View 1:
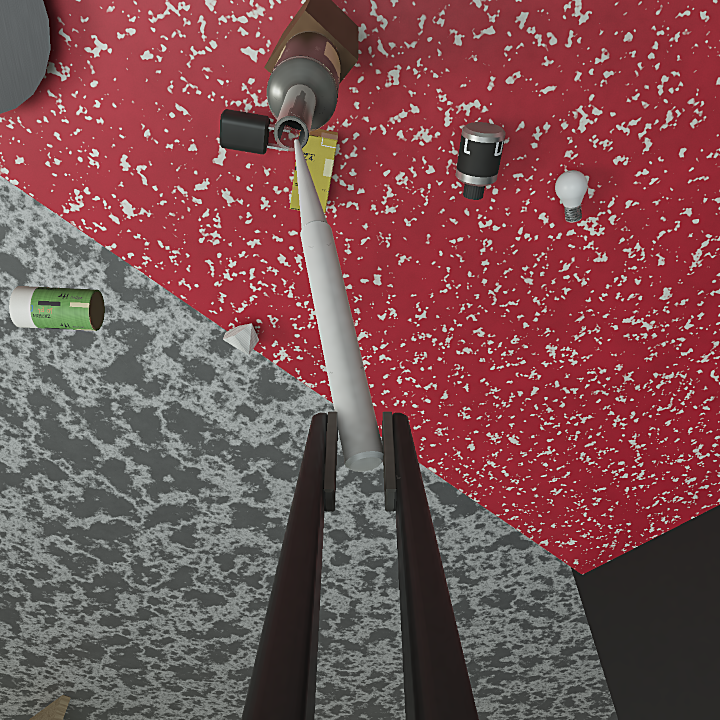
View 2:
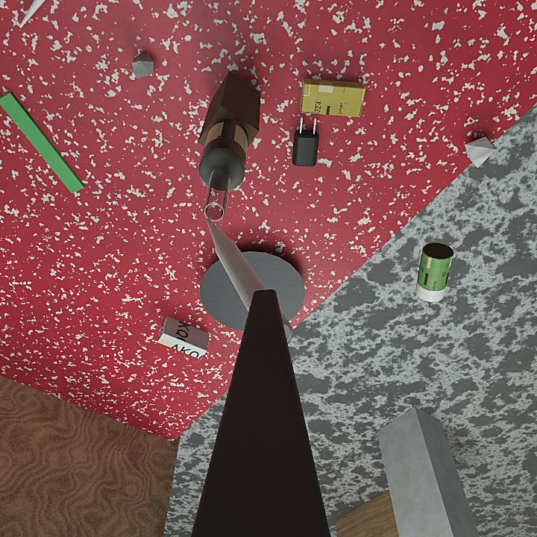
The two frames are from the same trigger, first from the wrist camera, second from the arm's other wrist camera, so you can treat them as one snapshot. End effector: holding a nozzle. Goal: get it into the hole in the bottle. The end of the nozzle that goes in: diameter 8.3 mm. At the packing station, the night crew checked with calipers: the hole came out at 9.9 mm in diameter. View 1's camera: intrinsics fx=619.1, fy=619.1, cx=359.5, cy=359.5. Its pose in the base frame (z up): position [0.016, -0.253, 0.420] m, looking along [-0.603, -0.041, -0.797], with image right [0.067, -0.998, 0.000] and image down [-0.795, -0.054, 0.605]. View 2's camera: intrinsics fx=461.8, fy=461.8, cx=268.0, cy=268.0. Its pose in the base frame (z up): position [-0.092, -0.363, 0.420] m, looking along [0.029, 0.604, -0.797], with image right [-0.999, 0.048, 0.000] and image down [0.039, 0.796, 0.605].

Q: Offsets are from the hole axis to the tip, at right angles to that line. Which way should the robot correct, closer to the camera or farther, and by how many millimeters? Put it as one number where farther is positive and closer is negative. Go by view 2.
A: +2 mm
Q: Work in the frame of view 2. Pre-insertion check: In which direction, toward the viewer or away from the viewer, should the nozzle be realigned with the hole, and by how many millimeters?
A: Away from the viewer, 2 mm
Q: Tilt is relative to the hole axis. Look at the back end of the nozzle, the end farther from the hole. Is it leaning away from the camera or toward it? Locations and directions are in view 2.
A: Toward it
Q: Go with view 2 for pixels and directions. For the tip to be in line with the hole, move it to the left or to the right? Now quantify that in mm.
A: Right, 3 mm
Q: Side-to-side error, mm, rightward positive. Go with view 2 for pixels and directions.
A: -3 mm
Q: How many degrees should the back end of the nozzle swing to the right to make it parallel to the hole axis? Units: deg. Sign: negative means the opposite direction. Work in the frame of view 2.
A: -13.4
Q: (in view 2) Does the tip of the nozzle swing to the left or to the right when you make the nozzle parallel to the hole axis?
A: Right
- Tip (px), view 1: (296, 141)
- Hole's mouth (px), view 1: (291, 134)
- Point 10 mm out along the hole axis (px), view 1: (288, 143)
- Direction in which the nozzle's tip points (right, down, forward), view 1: [-0.19, -0.81, 0.55]
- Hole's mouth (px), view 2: (214, 212)
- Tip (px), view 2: (208, 219)
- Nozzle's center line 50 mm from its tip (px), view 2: (228, 252)
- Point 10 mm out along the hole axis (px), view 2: (212, 221)
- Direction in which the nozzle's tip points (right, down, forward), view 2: [-0.29, -0.38, 0.88]
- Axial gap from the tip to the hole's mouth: 13 mm
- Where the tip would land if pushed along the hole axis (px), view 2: (210, 207)
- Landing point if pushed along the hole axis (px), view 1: (299, 129)
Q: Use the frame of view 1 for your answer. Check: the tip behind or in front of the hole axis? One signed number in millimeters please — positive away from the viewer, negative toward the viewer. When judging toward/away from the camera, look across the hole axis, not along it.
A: -2
